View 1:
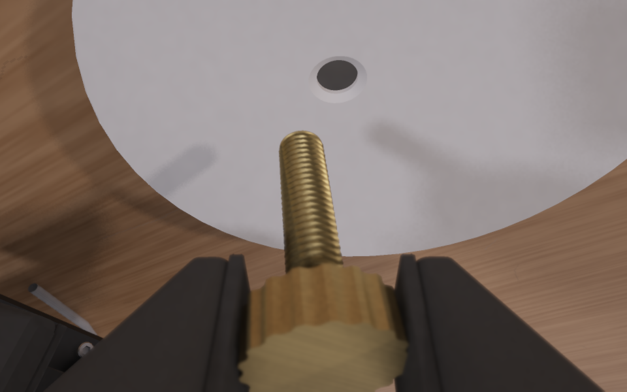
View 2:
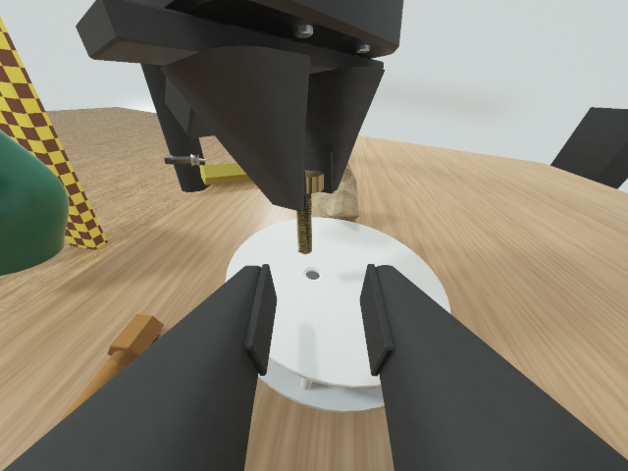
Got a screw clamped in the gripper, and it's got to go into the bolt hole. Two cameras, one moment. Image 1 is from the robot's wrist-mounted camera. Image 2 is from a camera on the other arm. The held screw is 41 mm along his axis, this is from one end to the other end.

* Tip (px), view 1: x=301, y=147
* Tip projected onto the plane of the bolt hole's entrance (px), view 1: x=297, y=73
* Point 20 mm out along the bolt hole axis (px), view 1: x=347, y=152
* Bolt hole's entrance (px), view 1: x=337, y=80
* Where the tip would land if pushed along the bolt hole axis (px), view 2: x=301, y=278
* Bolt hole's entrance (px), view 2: x=313, y=273
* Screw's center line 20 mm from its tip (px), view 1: x=310, y=231
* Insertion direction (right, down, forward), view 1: [-0.05, -0.80, 0.60]
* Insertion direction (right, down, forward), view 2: [-0.12, 0.83, 0.55]
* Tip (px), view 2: x=304, y=251
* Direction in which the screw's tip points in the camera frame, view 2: [0.00, 0.90, 0.43]
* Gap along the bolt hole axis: 20.4 mm
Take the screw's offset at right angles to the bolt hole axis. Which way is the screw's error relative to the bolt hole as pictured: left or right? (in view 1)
Left
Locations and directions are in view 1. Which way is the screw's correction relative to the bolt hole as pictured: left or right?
Right
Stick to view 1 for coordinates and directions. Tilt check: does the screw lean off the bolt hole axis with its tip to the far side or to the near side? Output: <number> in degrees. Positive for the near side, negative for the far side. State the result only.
-10
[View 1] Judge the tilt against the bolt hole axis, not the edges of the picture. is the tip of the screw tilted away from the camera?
yes
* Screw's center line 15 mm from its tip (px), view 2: x=304, y=225
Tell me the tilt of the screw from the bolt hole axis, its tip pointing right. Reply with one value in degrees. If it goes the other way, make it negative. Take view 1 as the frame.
-3
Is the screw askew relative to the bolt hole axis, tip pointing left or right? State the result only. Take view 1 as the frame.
Left
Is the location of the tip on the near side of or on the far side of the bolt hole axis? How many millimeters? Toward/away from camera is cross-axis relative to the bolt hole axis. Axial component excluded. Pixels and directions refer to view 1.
2.8 mm to the near side
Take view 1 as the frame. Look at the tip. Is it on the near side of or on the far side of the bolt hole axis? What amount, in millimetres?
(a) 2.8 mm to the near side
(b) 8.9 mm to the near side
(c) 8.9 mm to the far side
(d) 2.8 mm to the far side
a
